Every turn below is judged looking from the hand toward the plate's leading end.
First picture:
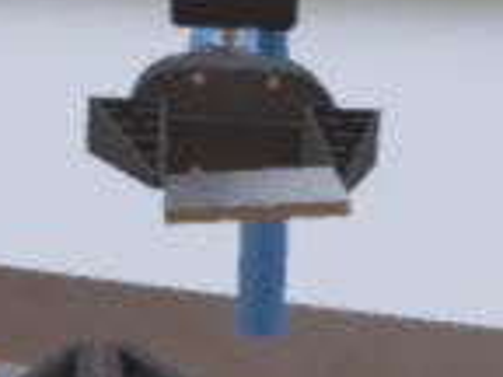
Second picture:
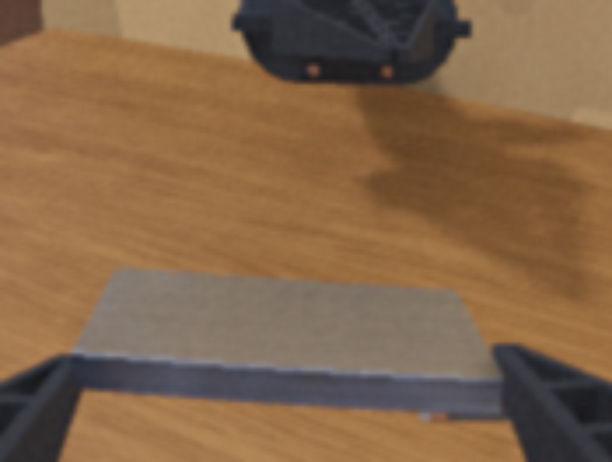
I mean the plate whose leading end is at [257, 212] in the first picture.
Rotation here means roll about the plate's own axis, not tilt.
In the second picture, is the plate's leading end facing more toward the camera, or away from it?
Away
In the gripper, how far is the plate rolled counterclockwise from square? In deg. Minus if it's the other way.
-5.5
